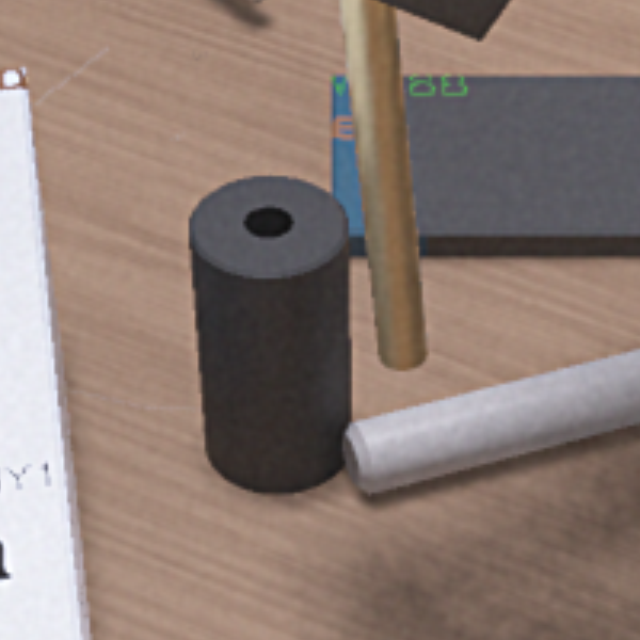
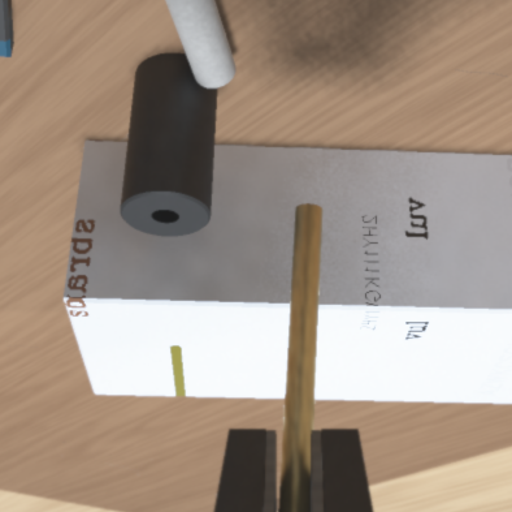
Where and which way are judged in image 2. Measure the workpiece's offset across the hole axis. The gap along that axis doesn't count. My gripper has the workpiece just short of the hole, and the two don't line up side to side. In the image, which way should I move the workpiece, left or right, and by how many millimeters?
Left, 22 mm
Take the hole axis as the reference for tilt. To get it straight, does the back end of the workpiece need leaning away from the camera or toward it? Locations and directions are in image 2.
Toward the camera
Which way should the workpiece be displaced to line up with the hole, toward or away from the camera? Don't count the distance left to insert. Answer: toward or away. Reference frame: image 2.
away
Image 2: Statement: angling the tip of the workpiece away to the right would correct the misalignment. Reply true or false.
false
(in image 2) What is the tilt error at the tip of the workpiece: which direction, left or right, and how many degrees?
Right, 2.6°
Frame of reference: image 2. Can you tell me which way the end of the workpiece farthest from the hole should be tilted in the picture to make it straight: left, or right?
Right
